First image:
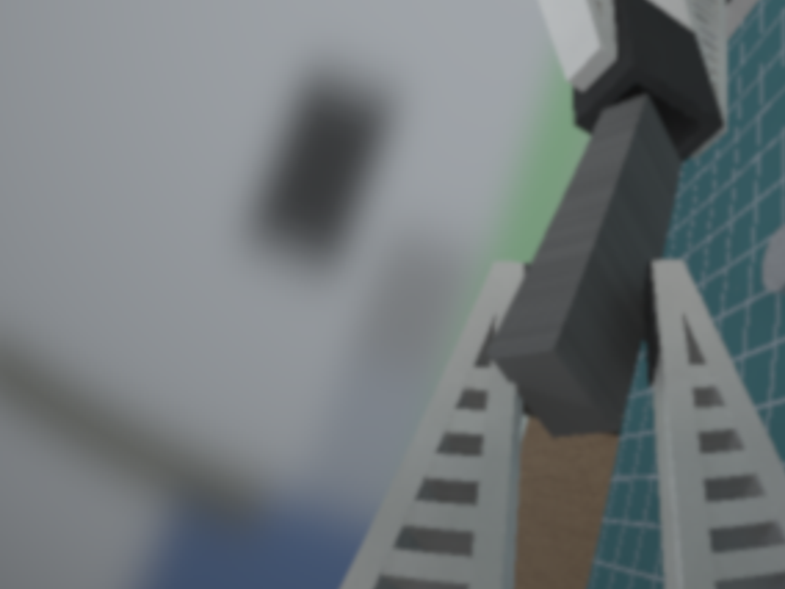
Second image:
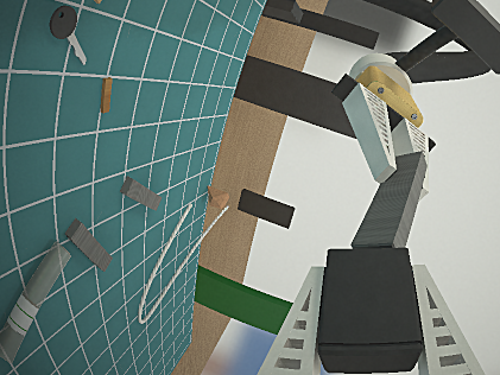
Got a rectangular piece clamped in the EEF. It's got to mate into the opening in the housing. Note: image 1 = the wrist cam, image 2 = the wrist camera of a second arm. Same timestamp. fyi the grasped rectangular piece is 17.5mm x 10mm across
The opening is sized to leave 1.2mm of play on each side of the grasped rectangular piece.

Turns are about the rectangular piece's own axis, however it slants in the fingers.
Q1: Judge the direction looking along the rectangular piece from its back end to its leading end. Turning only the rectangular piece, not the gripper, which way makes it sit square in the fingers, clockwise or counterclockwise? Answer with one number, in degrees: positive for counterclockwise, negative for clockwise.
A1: -27.3
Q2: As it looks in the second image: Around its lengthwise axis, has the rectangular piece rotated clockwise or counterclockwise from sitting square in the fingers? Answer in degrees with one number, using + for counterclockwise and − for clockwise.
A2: -27.3
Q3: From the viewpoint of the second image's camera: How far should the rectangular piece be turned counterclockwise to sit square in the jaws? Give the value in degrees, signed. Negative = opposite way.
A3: 27.3
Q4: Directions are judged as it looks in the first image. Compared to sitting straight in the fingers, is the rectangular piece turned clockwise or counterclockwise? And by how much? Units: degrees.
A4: counterclockwise, 27.3°
